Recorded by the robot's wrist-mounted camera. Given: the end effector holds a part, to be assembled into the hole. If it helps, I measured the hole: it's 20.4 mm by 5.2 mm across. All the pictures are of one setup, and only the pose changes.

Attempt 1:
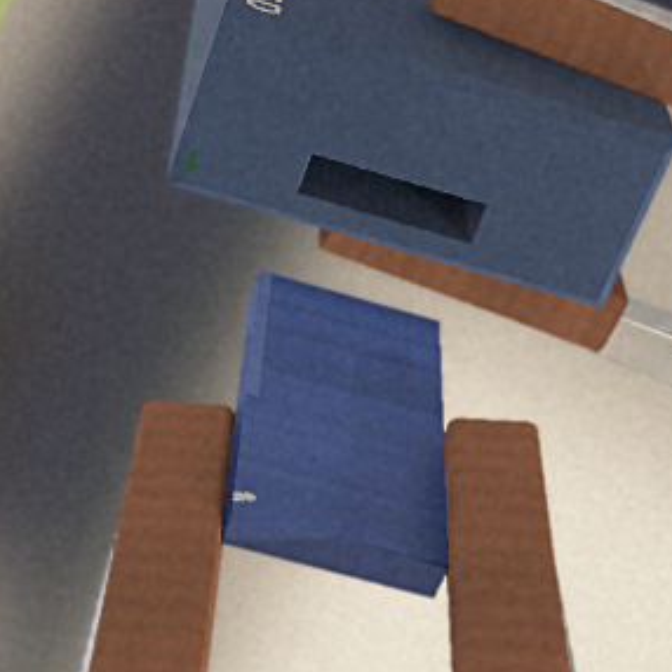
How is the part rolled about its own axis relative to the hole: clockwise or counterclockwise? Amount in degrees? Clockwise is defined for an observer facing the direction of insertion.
counterclockwise, 1 degree

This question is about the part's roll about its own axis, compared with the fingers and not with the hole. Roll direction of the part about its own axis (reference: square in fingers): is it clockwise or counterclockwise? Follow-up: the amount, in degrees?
clockwise, 15 degrees

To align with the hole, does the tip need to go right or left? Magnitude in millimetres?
right, 5.6 mm

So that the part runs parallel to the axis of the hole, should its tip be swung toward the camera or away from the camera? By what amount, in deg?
away, 2 degrees
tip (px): (344, 309)

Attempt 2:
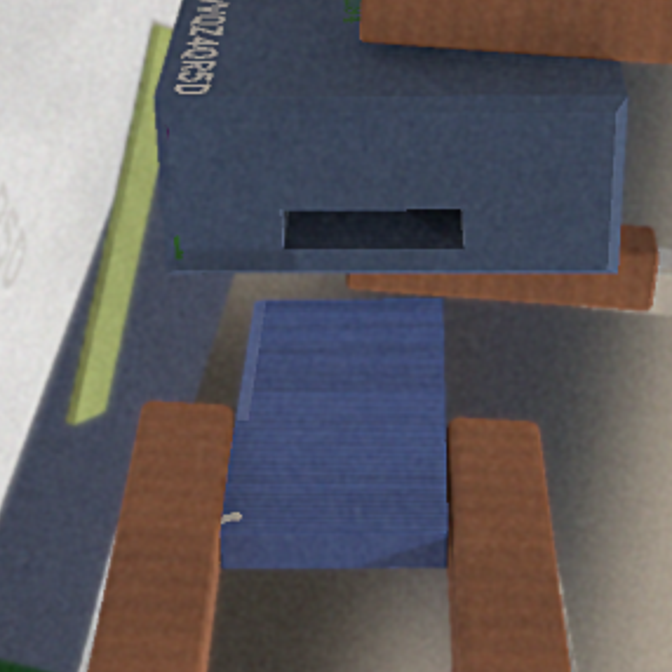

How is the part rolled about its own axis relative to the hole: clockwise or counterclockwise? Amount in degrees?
counterclockwise, 1 degree

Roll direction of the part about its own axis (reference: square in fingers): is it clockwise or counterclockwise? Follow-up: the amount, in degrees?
counterclockwise, 5 degrees

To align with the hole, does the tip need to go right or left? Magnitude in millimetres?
right, 2.3 mm

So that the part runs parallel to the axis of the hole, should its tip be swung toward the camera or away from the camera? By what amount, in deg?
0 degrees
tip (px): (349, 314)
